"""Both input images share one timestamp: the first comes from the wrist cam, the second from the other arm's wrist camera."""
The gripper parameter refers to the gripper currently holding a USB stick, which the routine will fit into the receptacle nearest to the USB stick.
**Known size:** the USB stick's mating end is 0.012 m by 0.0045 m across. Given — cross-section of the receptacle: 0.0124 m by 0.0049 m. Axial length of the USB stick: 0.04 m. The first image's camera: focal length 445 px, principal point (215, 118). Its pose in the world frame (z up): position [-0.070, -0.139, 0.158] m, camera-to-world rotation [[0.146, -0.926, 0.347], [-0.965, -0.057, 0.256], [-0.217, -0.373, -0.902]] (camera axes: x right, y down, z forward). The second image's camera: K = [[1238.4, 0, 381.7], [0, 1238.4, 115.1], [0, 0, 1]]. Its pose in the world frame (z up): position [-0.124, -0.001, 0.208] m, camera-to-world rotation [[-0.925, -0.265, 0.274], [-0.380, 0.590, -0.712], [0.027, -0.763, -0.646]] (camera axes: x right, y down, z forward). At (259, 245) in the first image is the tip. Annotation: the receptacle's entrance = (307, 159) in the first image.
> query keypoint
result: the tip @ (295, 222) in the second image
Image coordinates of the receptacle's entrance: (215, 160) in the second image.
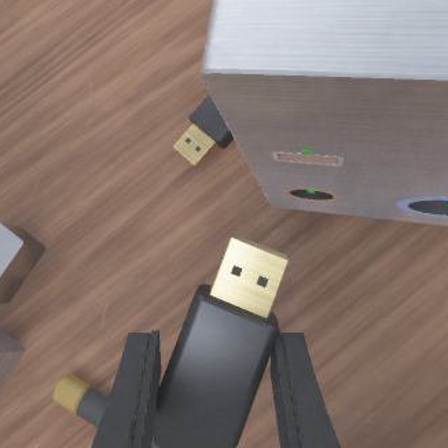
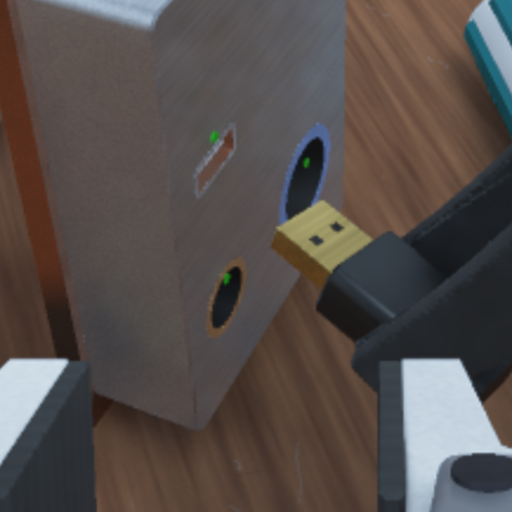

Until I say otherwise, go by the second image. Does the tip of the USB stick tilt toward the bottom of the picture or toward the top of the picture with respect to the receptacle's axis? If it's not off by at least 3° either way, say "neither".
Up
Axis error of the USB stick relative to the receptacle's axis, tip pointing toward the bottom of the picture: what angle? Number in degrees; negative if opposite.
-20
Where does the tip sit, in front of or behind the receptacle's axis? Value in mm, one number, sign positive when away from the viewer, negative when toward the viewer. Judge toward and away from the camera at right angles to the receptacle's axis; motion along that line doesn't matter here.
-5.5
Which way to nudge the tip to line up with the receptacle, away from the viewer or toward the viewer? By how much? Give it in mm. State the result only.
Away, 5.5 mm
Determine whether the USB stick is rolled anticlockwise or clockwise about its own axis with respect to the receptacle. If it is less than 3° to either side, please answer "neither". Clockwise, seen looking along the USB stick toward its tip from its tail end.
Clockwise
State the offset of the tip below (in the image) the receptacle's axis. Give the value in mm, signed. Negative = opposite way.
5.7
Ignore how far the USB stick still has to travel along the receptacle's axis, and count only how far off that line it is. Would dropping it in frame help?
No
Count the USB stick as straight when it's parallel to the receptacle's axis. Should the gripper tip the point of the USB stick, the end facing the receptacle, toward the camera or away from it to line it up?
Toward the camera
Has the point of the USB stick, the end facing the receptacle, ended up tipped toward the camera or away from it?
Away from it
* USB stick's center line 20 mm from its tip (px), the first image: (223, 343)
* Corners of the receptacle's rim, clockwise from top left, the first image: (276, 153), (338, 157), (337, 164), (278, 159)
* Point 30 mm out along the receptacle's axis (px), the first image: (295, 314)
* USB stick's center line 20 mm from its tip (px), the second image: (391, 299)
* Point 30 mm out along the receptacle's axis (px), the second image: (380, 211)
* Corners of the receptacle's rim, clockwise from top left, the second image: (232, 127), (233, 148), (198, 194), (196, 172)
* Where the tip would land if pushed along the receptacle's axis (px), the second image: (192, 189)
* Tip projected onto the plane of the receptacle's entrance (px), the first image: (269, 155)
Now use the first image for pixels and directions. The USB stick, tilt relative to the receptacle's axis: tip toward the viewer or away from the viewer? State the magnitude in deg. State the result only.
Toward, 14°
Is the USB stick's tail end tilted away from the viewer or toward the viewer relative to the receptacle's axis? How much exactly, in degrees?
Away, 14°
